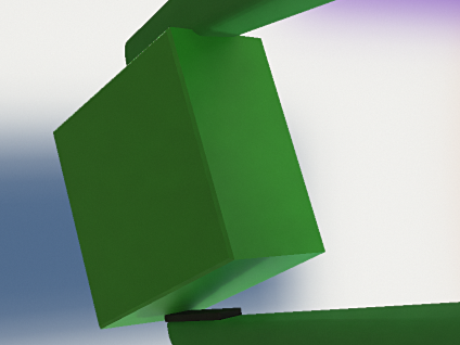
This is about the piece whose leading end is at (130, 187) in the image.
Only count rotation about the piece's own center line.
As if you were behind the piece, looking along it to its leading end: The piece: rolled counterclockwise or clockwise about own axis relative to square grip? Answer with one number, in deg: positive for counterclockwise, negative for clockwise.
-14.4

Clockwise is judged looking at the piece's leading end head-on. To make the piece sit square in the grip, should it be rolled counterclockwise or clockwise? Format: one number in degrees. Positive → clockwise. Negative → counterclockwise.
14.4

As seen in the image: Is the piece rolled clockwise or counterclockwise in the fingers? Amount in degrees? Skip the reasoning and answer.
Counterclockwise, 14.4°

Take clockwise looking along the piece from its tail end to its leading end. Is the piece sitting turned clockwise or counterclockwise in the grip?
Clockwise
